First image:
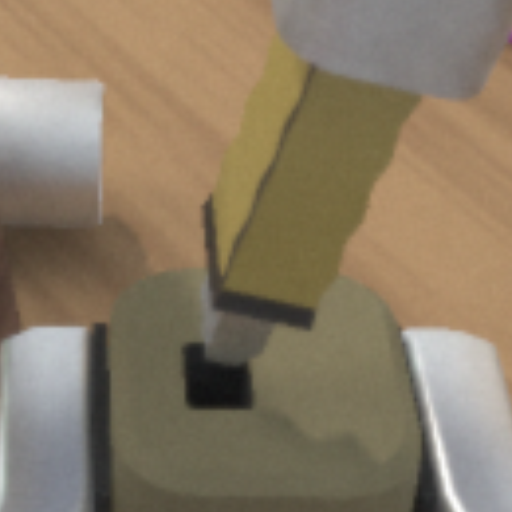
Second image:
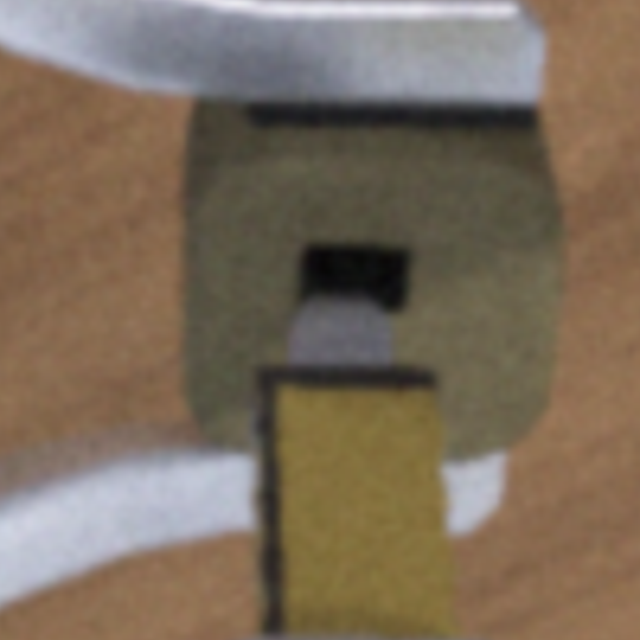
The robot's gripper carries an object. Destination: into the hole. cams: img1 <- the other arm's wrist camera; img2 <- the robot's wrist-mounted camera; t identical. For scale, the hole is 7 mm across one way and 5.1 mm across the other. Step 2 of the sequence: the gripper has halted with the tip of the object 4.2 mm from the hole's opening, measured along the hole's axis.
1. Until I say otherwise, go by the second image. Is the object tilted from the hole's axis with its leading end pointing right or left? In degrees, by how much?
Right, 1.6 degrees

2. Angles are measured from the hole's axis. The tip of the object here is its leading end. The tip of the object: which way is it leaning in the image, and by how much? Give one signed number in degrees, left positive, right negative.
-1.6°
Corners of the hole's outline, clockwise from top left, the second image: (299, 243), (412, 245), (407, 315), (296, 313)
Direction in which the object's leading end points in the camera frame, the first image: [-0.27, 0.81, 0.52]
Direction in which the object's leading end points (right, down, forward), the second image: [0.02, -0.74, 0.67]
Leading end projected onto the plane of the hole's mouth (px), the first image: (217, 387)
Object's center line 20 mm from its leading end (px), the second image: (351, 563)

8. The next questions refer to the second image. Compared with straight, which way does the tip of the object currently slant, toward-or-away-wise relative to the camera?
Toward the camera

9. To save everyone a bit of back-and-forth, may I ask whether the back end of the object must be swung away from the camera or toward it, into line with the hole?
Toward
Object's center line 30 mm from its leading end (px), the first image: (365, 17)
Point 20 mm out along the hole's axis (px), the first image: (232, 166)
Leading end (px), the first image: (219, 346)
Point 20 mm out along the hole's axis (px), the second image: (371, 454)
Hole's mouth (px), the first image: (217, 375)
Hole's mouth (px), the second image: (353, 279)
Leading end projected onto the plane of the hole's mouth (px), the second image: (334, 277)
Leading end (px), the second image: (337, 311)

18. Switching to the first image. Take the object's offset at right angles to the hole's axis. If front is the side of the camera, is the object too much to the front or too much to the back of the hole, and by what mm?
Too much to the front, 1.2 mm.
